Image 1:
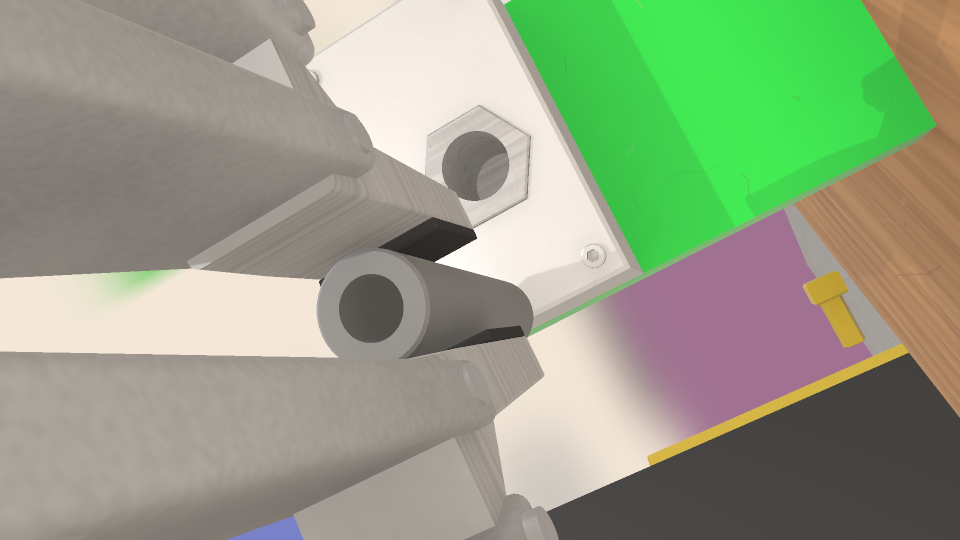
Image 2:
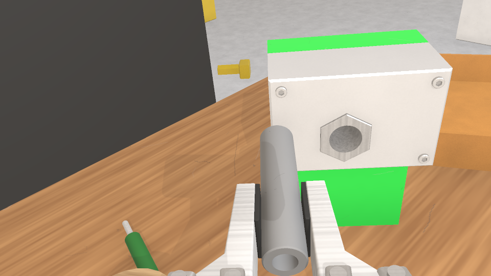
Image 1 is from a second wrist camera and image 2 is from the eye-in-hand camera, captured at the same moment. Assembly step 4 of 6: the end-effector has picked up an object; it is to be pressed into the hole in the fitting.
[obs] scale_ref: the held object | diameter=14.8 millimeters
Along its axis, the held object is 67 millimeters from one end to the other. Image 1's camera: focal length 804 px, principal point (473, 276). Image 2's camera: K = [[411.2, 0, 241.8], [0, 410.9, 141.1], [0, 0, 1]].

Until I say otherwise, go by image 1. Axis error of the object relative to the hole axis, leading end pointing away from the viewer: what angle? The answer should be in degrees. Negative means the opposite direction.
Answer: 1

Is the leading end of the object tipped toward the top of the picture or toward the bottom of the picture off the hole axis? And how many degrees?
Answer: down, 2 degrees

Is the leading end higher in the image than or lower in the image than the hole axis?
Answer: lower

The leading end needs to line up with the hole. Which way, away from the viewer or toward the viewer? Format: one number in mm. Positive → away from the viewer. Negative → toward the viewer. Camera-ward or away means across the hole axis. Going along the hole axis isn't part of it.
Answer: 16.1

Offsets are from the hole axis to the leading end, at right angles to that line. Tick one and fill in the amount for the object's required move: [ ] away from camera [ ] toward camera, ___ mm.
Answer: Away from camera, 16.1 mm

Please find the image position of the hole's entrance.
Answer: (475, 165)

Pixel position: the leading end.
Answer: (497, 317)

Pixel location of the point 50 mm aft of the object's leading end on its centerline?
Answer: (415, 311)

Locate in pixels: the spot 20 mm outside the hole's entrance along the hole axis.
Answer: (445, 148)

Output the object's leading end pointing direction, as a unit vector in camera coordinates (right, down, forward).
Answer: [0.26, 0.06, 0.96]

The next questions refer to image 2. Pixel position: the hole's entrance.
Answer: (345, 139)

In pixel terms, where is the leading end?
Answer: (276, 139)

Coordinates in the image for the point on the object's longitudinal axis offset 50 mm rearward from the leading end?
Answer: (282, 223)

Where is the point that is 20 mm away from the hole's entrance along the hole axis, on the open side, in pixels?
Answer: (353, 165)

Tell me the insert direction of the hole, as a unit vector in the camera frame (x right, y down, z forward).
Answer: [0.04, -0.55, 0.83]

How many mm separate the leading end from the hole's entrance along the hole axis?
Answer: 8.9 mm

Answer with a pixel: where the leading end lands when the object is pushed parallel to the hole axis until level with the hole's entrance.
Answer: (276, 128)

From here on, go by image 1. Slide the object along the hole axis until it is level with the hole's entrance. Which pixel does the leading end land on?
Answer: (508, 316)

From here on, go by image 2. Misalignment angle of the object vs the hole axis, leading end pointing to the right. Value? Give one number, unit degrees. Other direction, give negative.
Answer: 0
